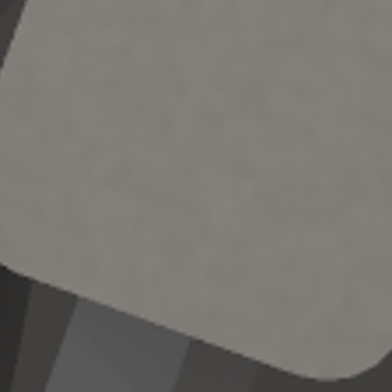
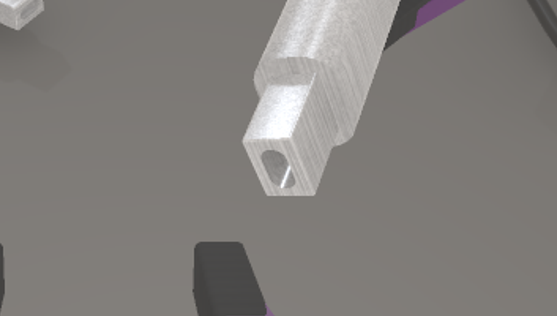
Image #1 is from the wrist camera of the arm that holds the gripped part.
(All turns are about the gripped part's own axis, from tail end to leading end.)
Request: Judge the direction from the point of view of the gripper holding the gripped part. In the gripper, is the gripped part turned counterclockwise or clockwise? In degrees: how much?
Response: clockwise, 19.8°
